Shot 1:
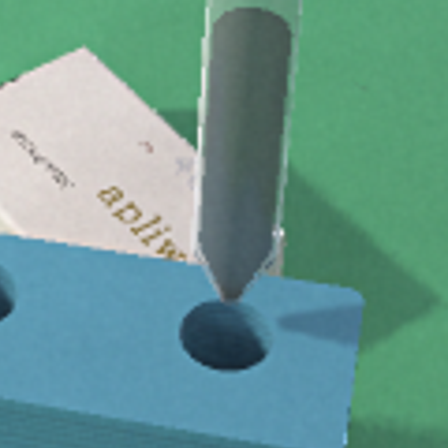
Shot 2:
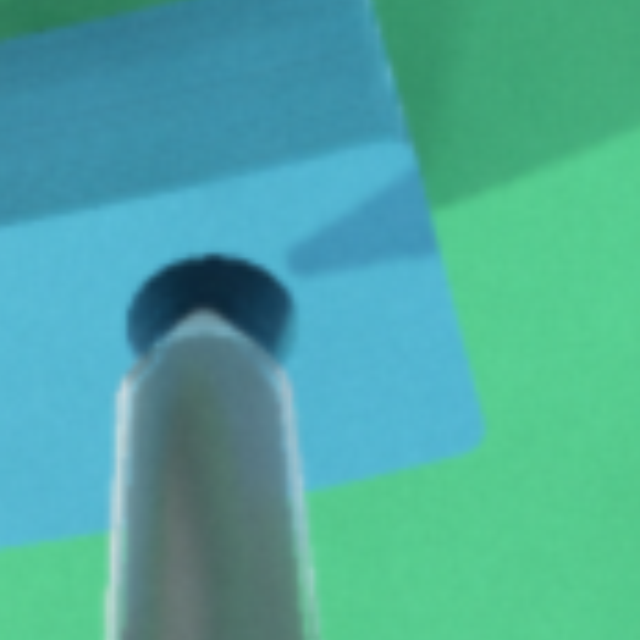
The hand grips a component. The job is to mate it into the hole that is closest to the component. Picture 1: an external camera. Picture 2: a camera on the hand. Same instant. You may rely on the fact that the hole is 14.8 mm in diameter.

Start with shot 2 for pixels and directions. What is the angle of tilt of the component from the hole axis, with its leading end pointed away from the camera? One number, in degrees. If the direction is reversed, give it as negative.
0
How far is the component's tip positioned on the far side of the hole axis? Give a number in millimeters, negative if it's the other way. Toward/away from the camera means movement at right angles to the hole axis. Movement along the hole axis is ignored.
-3.0
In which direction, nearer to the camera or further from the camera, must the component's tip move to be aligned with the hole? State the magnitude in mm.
further, 3.0 mm
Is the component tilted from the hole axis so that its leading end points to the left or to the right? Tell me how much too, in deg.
left, 1°
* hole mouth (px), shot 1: [226, 334]
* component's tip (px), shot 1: [230, 297]
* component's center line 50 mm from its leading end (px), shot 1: [249, 58]
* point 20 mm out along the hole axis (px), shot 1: [232, 245]
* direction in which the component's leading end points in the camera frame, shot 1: [0.02, 0.79, 0.62]
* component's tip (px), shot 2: [203, 328]
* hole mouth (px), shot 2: [212, 327]
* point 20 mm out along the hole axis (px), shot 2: [215, 456]
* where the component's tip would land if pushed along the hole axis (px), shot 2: [202, 297]
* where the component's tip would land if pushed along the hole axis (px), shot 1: [229, 319]
